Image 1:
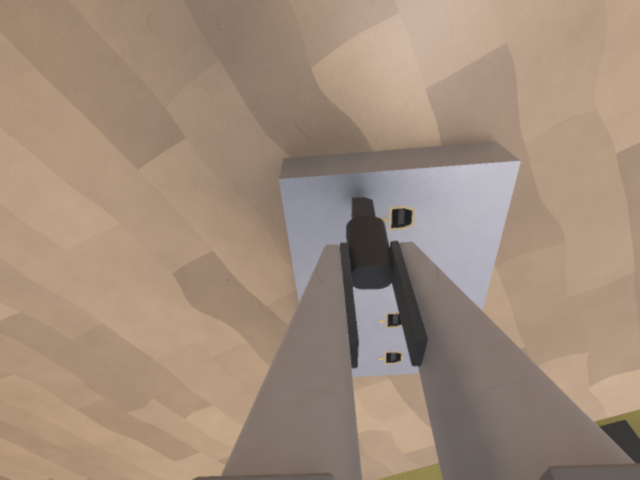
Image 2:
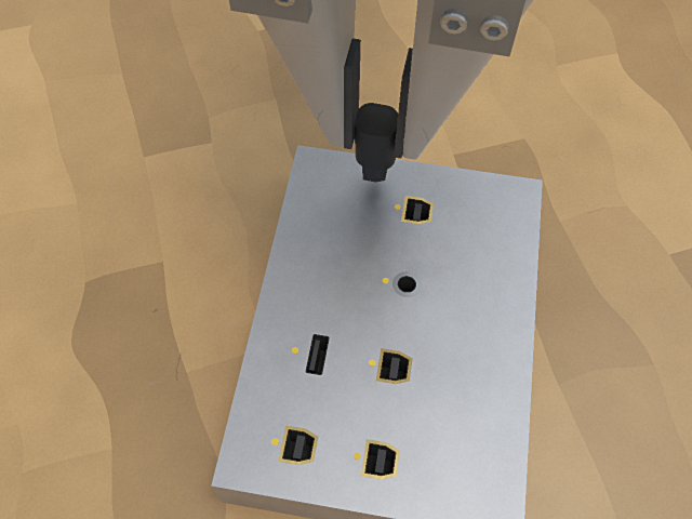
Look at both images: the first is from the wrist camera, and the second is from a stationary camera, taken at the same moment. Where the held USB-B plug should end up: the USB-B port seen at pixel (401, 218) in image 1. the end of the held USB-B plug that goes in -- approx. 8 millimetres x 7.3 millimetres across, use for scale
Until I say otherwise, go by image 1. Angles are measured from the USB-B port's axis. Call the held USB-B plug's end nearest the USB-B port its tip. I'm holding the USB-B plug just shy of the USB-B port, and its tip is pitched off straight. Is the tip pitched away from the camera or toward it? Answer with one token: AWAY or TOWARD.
TOWARD

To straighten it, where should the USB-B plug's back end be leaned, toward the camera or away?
It should be leaned toward the camera.

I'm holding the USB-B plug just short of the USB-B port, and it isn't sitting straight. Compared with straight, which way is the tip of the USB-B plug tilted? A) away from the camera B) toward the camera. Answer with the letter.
B

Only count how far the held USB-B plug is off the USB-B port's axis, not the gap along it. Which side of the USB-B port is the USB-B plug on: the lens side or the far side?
the lens side

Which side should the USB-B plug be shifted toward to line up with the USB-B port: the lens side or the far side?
the far side

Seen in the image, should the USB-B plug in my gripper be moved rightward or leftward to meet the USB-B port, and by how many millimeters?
Rightward, 12.6 mm

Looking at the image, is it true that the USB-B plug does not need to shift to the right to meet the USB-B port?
No

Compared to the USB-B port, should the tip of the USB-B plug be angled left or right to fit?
Left.
